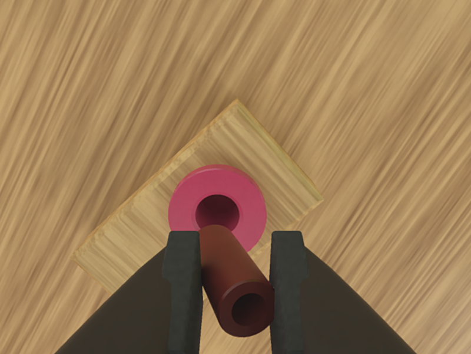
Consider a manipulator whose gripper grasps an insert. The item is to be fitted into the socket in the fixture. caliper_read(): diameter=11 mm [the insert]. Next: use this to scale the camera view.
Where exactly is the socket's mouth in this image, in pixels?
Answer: (217, 216)
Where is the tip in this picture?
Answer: (212, 247)
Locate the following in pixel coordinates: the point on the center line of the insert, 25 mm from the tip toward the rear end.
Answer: (246, 306)
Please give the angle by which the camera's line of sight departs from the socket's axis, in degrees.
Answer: 20°
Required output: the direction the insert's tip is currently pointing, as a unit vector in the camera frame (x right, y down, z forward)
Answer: [-0.28, -0.24, 0.93]
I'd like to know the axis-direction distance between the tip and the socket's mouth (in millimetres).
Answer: 30.1 mm
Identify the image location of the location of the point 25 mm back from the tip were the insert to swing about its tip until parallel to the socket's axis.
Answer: (205, 309)
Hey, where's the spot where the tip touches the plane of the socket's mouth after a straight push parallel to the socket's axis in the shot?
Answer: (218, 205)
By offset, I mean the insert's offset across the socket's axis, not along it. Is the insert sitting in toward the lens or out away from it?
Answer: in
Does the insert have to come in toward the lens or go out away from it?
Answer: out
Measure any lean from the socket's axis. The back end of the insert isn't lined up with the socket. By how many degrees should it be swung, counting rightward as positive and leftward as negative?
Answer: -16°
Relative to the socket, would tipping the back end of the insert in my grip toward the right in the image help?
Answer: No
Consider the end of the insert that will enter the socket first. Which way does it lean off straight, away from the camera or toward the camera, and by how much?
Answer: Away from the camera, 2°
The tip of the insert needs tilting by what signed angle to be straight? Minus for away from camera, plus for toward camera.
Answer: +2°
